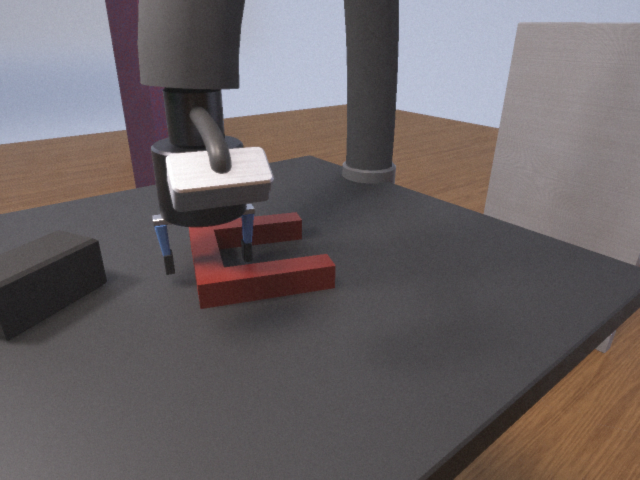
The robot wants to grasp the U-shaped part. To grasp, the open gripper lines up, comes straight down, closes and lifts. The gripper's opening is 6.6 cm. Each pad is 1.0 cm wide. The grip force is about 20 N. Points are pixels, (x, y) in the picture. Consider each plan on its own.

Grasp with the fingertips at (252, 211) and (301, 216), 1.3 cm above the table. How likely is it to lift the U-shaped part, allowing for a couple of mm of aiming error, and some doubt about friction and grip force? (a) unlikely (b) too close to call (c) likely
a

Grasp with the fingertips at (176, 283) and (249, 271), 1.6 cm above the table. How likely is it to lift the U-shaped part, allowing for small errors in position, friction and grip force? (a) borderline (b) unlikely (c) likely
b

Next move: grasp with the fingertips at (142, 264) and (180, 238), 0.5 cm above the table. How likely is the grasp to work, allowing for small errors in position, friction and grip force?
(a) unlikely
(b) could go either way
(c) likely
a

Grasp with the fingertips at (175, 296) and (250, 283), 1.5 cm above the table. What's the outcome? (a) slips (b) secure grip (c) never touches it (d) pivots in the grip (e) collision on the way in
e

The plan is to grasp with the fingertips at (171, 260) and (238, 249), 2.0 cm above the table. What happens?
It's held firmly, and lifts cleanly.

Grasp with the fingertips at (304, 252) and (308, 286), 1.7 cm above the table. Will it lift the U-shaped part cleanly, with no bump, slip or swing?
No
